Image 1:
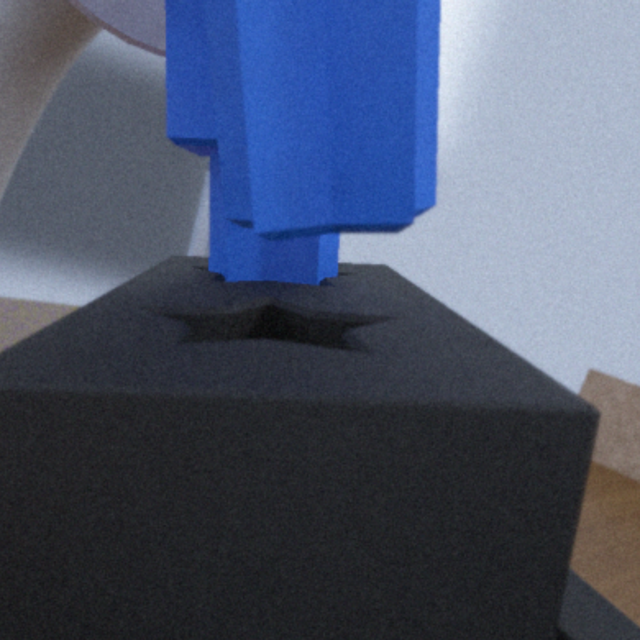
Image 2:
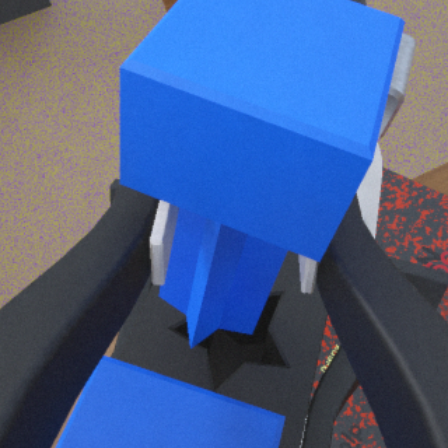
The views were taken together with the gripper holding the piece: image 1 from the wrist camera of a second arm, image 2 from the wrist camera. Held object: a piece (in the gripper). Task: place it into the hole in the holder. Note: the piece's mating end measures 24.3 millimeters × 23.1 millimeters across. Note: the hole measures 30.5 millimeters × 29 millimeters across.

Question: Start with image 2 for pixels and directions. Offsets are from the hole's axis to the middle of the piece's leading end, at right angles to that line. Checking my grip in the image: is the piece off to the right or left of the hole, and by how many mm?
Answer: Left, 6.4 mm
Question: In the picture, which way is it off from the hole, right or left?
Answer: left
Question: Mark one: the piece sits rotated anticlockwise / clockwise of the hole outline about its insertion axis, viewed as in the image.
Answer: clockwise
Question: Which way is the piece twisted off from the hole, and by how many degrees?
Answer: Clockwise, 2°
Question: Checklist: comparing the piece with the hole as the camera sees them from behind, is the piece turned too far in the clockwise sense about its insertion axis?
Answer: Yes
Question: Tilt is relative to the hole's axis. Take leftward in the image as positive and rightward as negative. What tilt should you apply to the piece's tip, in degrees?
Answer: -7°
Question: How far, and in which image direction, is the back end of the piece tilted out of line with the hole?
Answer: 7° to the right
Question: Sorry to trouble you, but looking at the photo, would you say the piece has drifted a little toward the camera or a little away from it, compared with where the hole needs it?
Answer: away
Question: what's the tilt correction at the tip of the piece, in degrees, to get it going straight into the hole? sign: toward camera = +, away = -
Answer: -2°
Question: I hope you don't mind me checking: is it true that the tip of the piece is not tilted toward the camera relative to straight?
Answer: No
